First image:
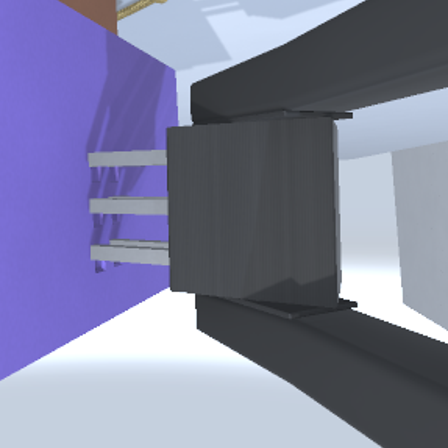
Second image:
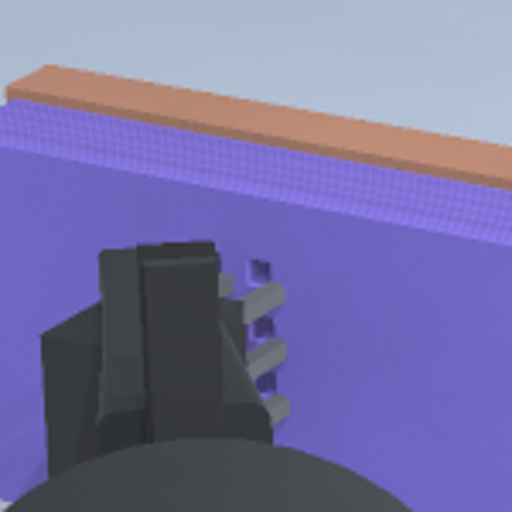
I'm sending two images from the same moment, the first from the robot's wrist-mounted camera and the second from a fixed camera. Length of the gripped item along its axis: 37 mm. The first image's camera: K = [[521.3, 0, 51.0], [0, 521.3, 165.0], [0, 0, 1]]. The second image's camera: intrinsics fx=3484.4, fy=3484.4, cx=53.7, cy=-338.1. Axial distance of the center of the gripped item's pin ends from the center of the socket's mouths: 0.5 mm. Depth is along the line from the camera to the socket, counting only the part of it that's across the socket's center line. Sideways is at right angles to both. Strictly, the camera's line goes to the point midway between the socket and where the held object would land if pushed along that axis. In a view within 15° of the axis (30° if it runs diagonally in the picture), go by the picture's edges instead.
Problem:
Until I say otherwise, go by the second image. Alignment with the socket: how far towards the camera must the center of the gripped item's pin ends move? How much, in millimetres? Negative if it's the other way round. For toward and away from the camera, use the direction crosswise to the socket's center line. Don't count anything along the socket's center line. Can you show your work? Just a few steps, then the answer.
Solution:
The second image: leading end at (254, 343), socket at (236, 323)
The first image: leading end at (102, 204), socket at (107, 214)
Let g be the gap along the axis, d the offset away from the second image's camera, and s the offset downward in the second image
s ≈ 3.5 mm
In the second image it looks -0.5 mm out along the axis: 0.64 g + 0.77 d = -0.5
In the first image it looks -0.8 mm out along the axis: 0.91 g + 0.31 d - 0.28 s = -0.8
Solving: g = 0.6 mm, d = -1.1 mm
=> -1.1

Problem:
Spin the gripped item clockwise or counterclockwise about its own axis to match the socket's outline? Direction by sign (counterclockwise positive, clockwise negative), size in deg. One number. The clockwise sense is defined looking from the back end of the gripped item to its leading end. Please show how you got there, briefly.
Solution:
Across its leading end, its midline runs from (251, 278) to (257, 407)
Matched to the socket, that would run from (252, 278) to (255, 407)
So it's rolled about 1° counterclockwise
=> -1

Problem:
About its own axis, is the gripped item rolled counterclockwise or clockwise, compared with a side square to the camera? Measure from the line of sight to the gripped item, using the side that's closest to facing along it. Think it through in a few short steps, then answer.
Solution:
Across its leading end, its midline runs from (251, 278) to (257, 407)
Square to the camera, that would run from (218, 284) to (290, 402)
So it's rolled about 36° clockwise
=> Clockwise

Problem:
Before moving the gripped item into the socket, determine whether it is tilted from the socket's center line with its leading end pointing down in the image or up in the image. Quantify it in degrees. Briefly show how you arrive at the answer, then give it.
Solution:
Leading end at (254, 343)
10 mm back along its center line: (214, 367)
If it were straight, that would be at (214, 370)
The difference has a component of 2.4 px up in the image
At about 7.65 px/mm, that's 2.4 / 7.65 = 0.3 mm
Its back end leans asin(0.3 / 10) = 2° that way, so its leading end points down in the image
=> 2° down

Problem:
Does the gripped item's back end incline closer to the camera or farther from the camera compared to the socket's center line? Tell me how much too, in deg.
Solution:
1° closer
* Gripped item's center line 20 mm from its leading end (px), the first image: (215, 205)
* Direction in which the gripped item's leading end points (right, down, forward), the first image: [-0.86, 0.02, 0.51]
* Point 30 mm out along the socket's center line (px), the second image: (113, 407)
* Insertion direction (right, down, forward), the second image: [0.57, -0.21, 0.79]
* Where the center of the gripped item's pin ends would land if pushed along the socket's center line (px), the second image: (256, 341)
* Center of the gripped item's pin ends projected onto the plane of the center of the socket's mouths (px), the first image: (99, 204)
